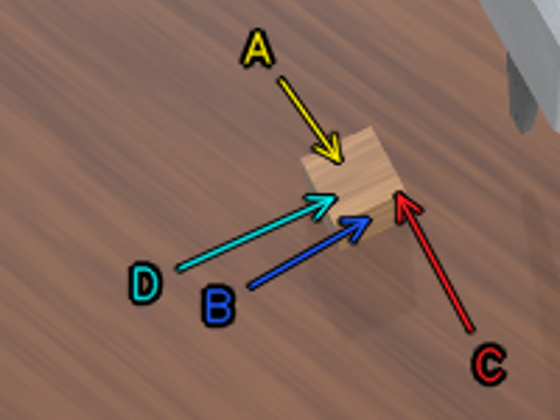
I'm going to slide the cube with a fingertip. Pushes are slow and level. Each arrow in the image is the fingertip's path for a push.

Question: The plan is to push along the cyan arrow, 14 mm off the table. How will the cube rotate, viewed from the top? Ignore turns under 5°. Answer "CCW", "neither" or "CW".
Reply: neither
